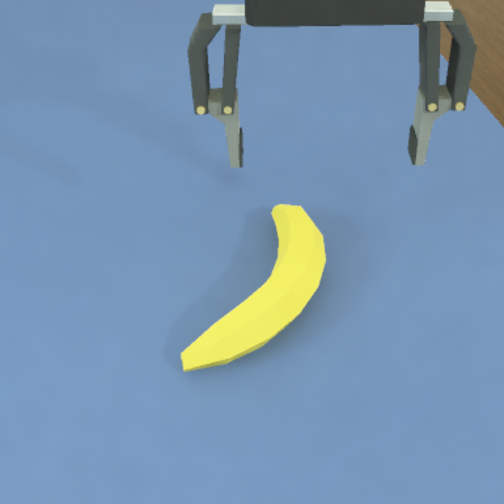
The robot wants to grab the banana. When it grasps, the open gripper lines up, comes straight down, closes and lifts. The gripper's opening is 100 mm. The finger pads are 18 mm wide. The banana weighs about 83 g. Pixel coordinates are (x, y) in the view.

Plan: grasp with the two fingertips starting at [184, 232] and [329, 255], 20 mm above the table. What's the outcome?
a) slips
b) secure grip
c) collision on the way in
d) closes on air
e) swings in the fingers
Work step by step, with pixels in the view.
Way in: clear.
The fingers overlap it by 7 mm from their tips.
They meet a corner or a slope.
That's too steep for friction to hold.
Answer: a
